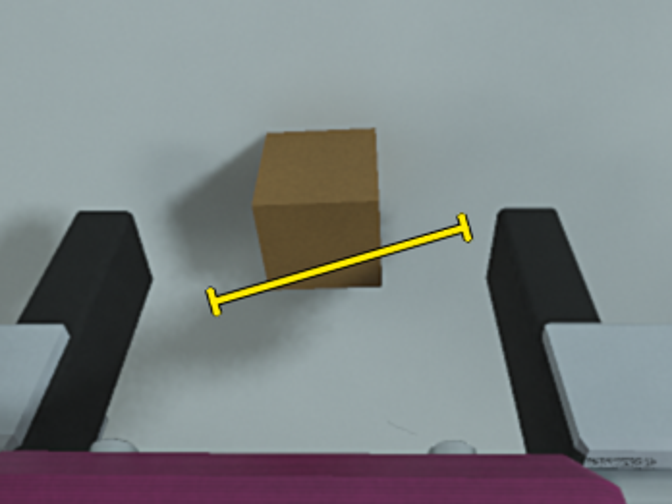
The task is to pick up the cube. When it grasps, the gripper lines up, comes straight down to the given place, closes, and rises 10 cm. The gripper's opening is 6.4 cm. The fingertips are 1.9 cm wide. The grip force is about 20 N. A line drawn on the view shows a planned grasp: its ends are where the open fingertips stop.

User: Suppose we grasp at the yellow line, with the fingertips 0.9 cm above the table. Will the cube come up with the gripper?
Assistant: No.
